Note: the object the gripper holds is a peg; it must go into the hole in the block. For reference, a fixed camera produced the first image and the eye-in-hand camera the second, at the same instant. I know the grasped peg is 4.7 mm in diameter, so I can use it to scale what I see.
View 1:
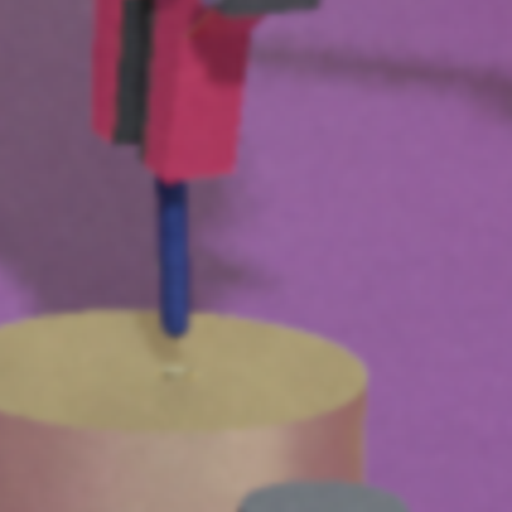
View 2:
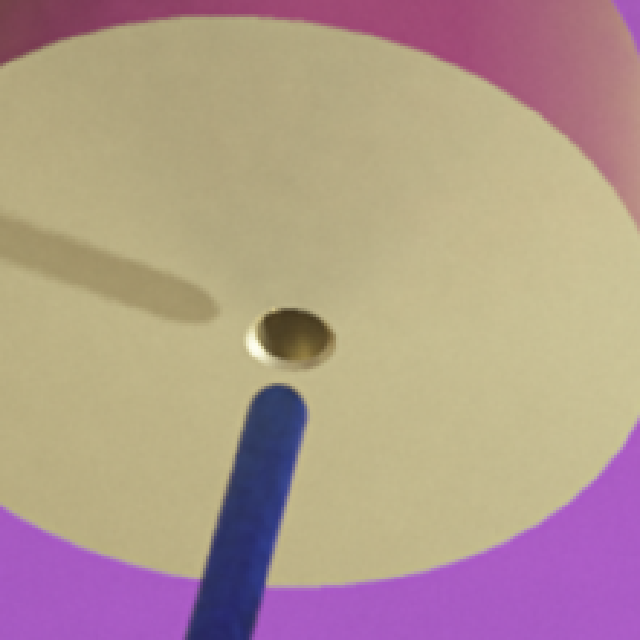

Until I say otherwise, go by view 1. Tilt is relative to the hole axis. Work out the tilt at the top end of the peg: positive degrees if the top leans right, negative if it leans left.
-3.1°
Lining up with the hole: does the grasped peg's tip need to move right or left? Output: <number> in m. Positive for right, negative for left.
0.000
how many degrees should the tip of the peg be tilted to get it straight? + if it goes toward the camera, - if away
-5.8°
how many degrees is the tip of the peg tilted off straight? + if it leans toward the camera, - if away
+5.8°
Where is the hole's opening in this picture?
[177, 372]
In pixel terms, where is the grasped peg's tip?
[176, 339]
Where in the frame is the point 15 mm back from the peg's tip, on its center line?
[173, 237]
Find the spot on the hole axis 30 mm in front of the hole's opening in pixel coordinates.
[181, 174]
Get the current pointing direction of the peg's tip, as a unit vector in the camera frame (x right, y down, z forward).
[0.03, 1.00, 0.01]
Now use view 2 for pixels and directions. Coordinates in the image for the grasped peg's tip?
[283, 392]
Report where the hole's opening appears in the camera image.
[291, 340]
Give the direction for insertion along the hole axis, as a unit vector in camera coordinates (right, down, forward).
[0.11, -0.86, 0.50]
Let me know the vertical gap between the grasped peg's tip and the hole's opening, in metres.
0.005
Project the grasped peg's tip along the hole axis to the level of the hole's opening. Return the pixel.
[289, 342]
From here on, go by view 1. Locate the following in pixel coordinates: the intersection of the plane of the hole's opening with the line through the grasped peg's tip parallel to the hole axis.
[175, 372]
